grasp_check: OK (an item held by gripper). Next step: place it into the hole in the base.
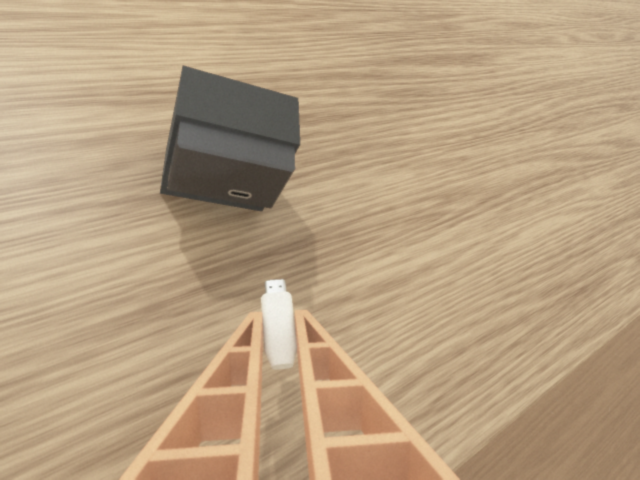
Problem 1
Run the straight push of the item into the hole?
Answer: No. Tilt the item's rear end 3.5° to the left and 10.2° further from the camera, pivoting on its tip. Roll it 19.3° clockwise, as seen from its rear end. Move the item 0.015 m to the left and 0.005 m further from the camera. Then slide it straight in.
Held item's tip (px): (274, 281)
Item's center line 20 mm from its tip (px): (278, 326)
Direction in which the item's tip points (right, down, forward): [-0.14, -0.77, 0.62]
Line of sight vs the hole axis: 55.3°
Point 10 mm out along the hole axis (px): (239, 212)
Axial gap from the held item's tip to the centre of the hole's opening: 0.045 m
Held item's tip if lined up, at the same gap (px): (236, 286)
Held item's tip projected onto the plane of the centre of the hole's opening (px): (274, 189)
